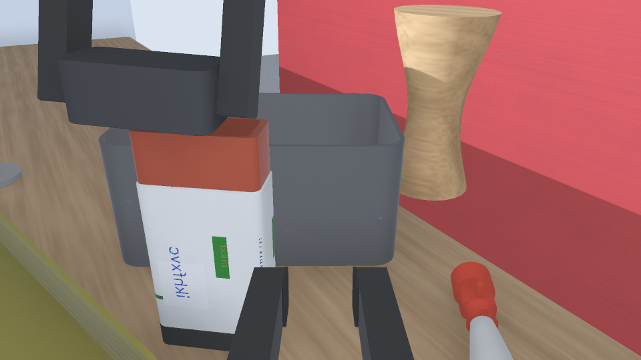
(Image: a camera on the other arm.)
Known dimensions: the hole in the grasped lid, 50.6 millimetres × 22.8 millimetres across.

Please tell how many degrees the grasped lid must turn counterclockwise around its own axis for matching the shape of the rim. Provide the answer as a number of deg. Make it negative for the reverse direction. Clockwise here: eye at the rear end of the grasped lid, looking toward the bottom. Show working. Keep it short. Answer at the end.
Across its bottom, its midline runs from (83, 112) to (220, 125)
Matched to the rim, that would run from (83, 112) to (220, 126)
So it's rolled about 1° counterclockwise
=> -1
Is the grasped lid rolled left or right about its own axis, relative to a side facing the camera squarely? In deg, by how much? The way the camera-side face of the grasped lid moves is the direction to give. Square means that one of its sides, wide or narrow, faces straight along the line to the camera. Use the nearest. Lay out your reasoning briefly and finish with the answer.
Across its bottom, its midline runs from (83, 112) to (220, 125)
Square to the camera, that would run from (71, 122) to (223, 115)
So it's rolled about 26° left
=> 26 degrees left
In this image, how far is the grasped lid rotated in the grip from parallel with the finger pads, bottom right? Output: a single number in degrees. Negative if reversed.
-1
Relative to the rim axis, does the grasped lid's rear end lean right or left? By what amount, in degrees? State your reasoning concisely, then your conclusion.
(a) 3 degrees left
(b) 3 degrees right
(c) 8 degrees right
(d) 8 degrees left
Bottom at (151, 118)
20 mm back along its center line: (146, 65)
If it were straight, that would be at (143, 65)
The difference has a component of 2.8 px right
At about 2.95 px/mm, that's 2.8 / 2.95 = 0.9 mm
Its rear end leans asin(0.9 / 20) = 3° that way, so its bottom points left
=> b
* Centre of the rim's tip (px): (200, 124)
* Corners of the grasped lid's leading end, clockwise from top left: (62, 123), (101, 102), (230, 115), (209, 137)
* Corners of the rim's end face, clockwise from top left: (125, 130), (151, 112), (269, 119), (255, 138)
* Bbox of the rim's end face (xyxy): [125, 112, 269, 138]
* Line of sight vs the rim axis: 71 degrees
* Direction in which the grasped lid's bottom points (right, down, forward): [-0.06, 0.90, 0.43]
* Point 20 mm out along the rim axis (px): (195, 73)
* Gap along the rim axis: 3.8 mm
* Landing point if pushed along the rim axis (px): (152, 128)
